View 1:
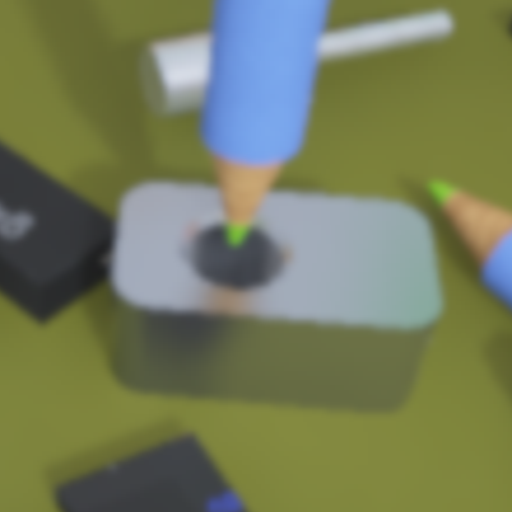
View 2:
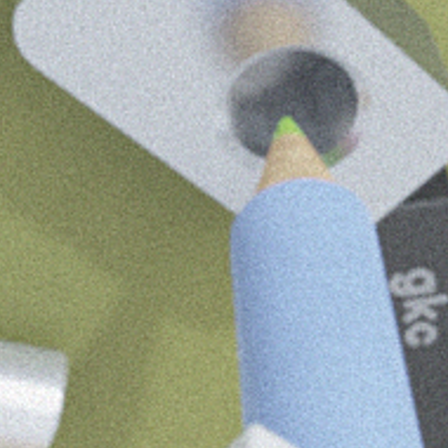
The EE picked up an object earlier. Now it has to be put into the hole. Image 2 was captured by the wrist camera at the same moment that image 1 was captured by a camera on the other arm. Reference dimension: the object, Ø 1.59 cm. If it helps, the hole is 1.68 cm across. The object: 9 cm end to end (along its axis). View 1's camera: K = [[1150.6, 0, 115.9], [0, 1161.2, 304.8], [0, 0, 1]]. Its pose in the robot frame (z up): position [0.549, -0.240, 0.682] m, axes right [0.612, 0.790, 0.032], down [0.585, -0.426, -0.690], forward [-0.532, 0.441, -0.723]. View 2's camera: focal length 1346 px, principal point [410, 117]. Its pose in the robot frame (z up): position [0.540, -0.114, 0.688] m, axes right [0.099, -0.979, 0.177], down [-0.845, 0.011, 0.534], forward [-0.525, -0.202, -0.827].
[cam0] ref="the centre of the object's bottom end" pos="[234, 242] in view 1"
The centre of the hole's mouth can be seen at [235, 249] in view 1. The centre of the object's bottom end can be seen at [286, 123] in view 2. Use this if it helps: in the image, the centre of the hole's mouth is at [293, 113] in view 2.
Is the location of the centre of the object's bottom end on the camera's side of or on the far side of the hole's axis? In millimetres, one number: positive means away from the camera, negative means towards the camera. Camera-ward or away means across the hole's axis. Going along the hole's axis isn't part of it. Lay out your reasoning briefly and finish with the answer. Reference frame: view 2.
View 2: leading end at [286, 123], hole at [293, 113]
View 1: leading end at [234, 242], hole at [235, 249]
Let g be the gap along the axis, d the offset away from view 2's camera, and s the offset to the right in view 2
s ≈ -1.2 mm
In view 2 it looks 1.0 mm out along the axis: 0.54 g + 0.84 d + 0.01 s = 1.0
In view 1 it looks -0.4 mm across the axis (right is positive): -0.86 d - 0.5 s = -0.4
Solving: g = 0.1 mm, d = 1.2 mm
Answer: 1.2
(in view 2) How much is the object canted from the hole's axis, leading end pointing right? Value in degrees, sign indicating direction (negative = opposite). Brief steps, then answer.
Leading end at [286, 123]
50 mm back along its center line: [328, 414]
If it were straight, that would be at [339, 409]
The difference has a component of 12.2 px left
At about 10.69 px/mm, that's 12.2 / 10.69 = 1.1 mm
Its tail end leans asin(1.1 / 50) = 1° that way, so its leading end points right
Answer: 1
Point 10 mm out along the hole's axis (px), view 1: [242, 204]
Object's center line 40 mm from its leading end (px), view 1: [265, 37]
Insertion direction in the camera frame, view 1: [-0.03, 0.69, 0.72]
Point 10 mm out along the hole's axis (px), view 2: [302, 158]
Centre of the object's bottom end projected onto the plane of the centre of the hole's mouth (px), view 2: [286, 122]
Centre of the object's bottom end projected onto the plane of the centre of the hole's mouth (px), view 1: [234, 242]
